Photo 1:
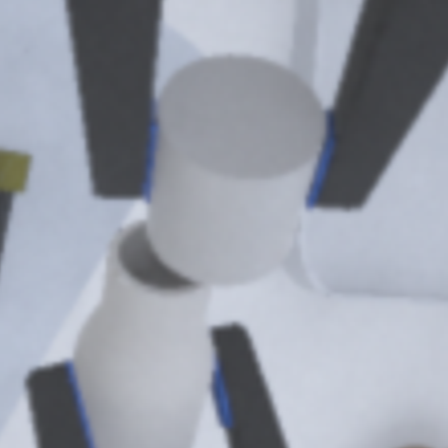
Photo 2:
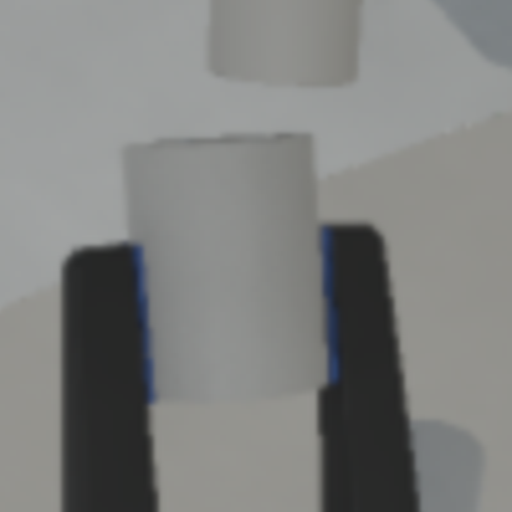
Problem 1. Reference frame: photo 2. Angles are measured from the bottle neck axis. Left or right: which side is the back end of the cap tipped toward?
Right
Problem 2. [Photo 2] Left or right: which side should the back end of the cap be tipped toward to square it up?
Left
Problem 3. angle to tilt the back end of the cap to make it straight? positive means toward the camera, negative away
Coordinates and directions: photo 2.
-7.7°
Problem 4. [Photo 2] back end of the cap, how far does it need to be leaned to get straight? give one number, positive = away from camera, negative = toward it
+7.7°
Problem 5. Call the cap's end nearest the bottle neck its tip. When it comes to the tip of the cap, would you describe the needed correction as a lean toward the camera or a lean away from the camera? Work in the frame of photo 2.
Toward
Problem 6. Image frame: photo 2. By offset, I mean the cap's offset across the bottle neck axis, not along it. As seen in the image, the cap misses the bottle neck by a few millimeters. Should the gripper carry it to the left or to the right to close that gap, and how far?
To the right, 6 mm
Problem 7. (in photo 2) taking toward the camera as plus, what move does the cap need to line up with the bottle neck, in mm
-2 mm
